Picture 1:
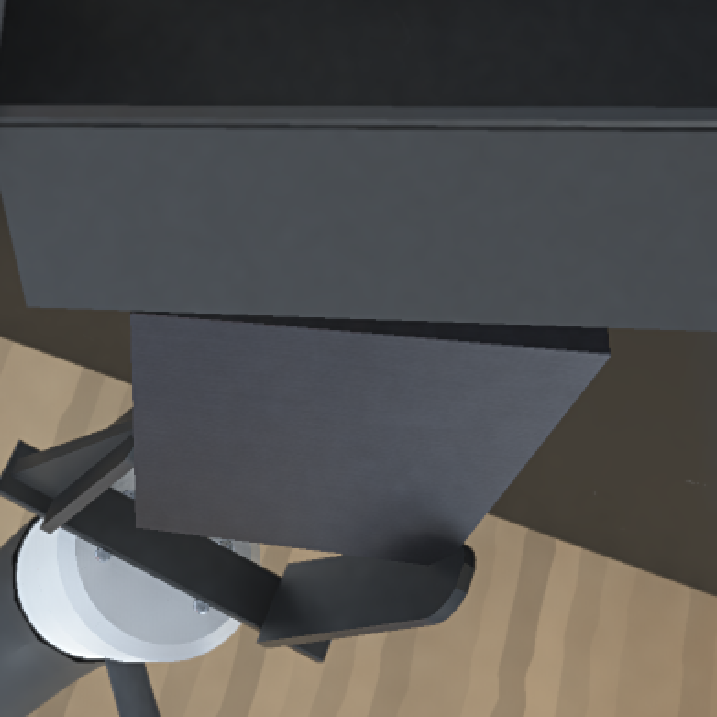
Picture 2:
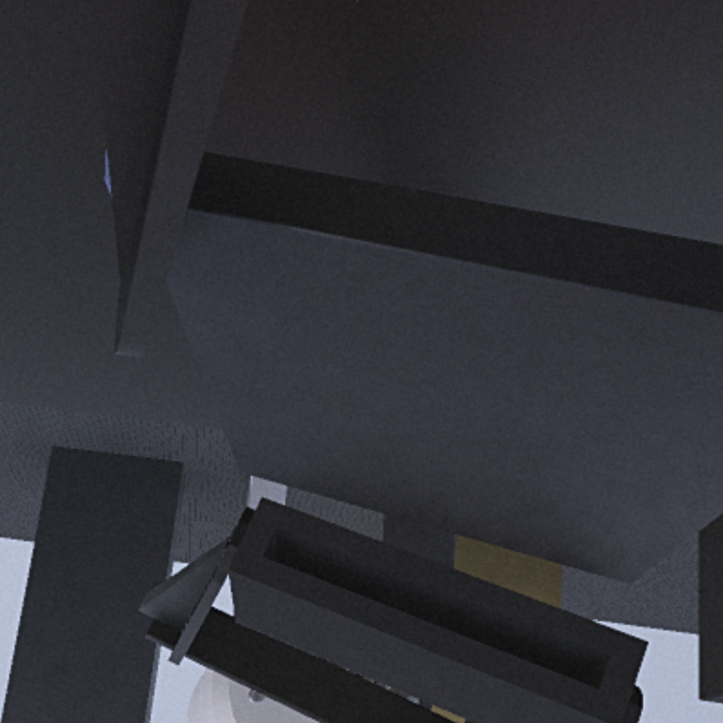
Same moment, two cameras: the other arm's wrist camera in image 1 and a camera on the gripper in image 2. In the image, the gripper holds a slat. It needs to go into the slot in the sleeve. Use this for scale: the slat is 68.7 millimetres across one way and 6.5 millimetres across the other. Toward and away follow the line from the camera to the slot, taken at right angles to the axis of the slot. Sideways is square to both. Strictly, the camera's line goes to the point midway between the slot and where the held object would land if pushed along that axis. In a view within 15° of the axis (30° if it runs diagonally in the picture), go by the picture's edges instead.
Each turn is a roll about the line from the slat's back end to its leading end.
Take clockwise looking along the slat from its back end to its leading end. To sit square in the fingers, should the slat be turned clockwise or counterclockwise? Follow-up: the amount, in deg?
Counterclockwise, 15 degrees
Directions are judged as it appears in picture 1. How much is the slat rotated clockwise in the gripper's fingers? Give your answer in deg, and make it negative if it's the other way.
-15
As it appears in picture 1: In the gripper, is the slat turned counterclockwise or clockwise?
Counterclockwise
